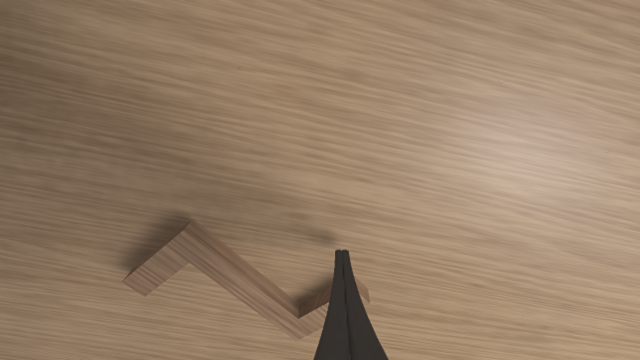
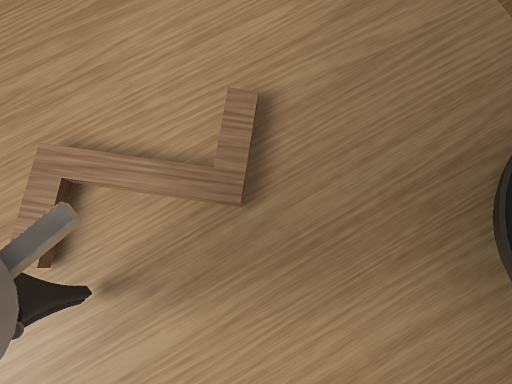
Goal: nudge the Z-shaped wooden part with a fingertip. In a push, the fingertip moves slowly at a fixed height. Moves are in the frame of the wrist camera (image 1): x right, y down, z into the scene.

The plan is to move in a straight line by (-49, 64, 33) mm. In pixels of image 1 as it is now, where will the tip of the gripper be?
(277, 321)

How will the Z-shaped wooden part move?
It slides, and turns clockwise by about 15° (seen from above).
